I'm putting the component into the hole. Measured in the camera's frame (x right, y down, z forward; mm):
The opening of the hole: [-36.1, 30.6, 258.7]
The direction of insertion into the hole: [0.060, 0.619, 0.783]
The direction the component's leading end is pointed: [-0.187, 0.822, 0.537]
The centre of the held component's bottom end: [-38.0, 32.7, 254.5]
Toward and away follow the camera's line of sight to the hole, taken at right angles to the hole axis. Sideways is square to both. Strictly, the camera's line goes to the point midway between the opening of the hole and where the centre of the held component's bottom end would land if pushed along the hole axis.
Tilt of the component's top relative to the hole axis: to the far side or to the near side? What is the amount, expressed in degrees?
13° to the far side
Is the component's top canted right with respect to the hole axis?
Yes
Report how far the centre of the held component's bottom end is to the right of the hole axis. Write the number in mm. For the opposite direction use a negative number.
-3
